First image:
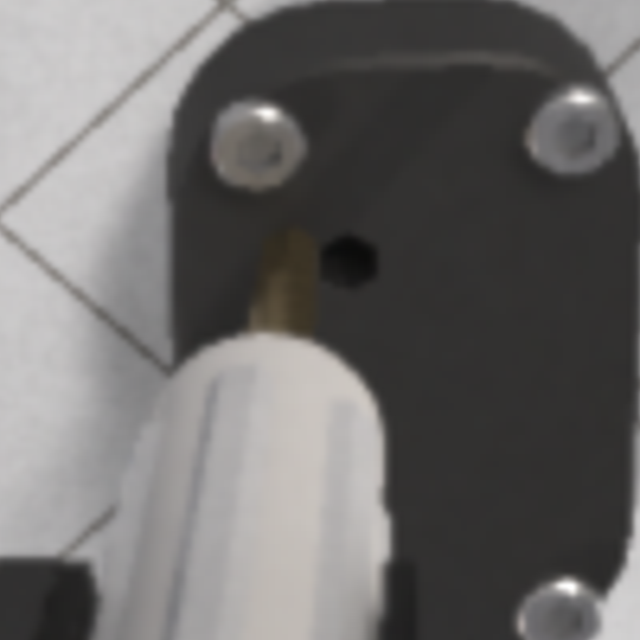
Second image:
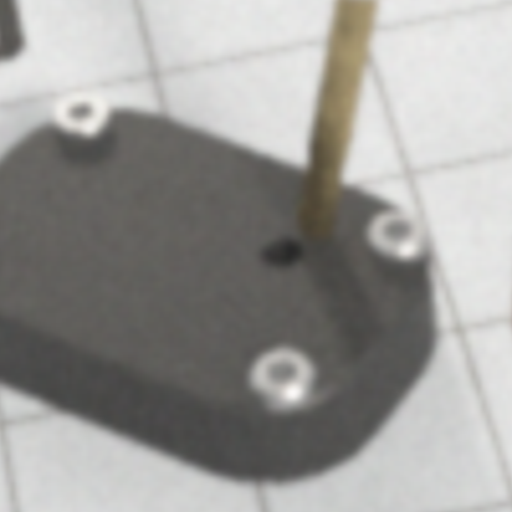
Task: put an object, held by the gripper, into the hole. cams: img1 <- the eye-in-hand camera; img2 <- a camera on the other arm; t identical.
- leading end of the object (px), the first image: (291, 253)
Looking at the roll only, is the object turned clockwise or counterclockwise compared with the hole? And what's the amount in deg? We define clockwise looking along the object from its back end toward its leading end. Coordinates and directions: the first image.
Unclear from this view: somewhere between 17 degrees clockwise and 11 degrees counterclockwise. I'd look again from closer, or from another side.
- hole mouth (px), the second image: (282, 251)
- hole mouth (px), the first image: (348, 264)
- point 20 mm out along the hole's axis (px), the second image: (261, 102)
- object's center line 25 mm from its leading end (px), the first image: (274, 379)
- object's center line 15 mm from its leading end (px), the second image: (335, 115)
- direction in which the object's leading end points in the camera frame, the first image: [0.07, -0.19, 0.98]
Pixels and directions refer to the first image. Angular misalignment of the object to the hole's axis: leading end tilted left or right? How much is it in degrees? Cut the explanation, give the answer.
5 degrees right
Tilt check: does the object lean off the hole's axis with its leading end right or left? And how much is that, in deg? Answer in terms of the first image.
5 degrees right
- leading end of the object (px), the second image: (313, 226)
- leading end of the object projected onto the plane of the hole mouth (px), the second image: (314, 230)
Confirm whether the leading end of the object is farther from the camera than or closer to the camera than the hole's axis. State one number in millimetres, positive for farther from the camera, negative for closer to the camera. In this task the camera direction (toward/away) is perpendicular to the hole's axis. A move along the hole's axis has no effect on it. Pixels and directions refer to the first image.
-2
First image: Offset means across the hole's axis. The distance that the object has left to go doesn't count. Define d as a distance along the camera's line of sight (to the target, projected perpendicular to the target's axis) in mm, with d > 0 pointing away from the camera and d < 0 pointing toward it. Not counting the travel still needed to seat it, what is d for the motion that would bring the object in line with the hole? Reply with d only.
2
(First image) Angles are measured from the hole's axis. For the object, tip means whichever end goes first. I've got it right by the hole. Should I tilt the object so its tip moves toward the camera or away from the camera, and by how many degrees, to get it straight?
Tip toward the camera, 12°
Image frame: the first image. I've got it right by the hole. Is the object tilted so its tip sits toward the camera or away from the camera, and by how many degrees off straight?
Tip away from the camera, 12°
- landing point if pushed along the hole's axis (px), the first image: (290, 250)
